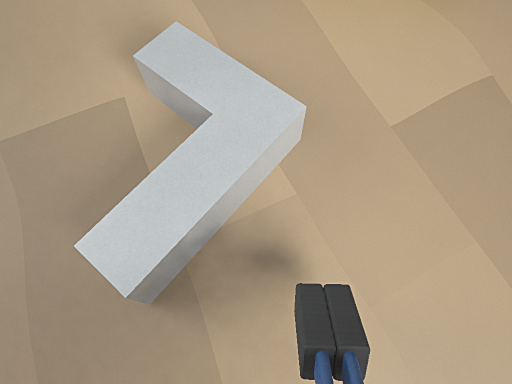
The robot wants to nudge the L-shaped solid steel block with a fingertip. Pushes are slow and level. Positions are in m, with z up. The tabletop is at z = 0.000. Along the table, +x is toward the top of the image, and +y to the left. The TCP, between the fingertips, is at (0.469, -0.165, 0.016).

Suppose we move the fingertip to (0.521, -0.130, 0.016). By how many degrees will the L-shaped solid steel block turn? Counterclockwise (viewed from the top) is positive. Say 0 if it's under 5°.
0

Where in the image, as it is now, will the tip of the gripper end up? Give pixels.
(220, 158)
